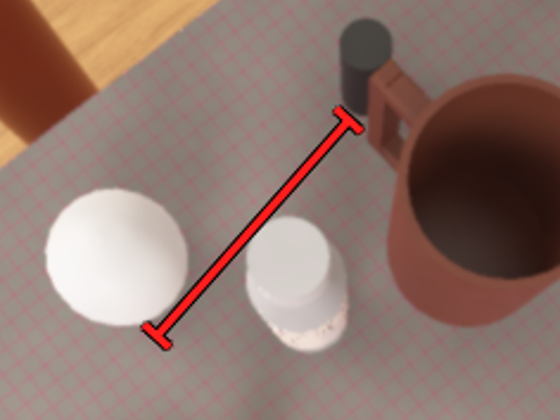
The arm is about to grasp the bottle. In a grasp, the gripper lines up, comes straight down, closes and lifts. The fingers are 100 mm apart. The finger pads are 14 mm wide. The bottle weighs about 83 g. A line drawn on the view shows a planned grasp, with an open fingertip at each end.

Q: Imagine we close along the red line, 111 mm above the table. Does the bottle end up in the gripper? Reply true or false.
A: false
